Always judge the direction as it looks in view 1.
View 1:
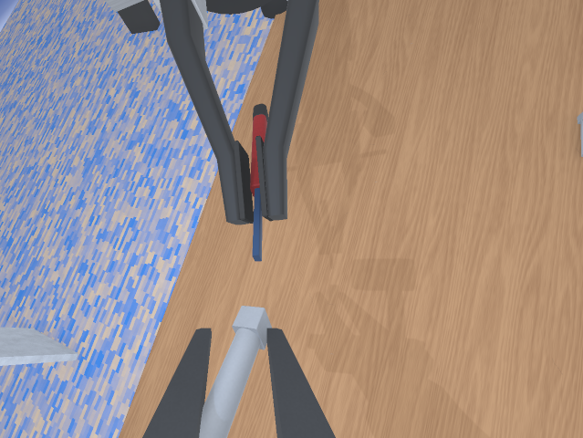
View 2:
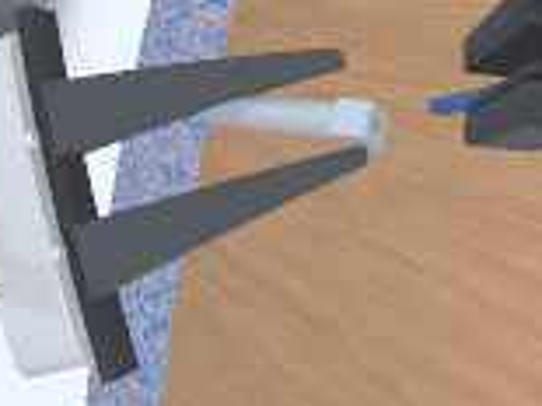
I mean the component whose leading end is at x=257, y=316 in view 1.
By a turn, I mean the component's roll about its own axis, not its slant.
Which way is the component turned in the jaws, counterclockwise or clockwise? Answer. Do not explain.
Counterclockwise
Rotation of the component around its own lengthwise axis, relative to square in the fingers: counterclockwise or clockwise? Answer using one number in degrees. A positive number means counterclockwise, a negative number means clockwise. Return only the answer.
19
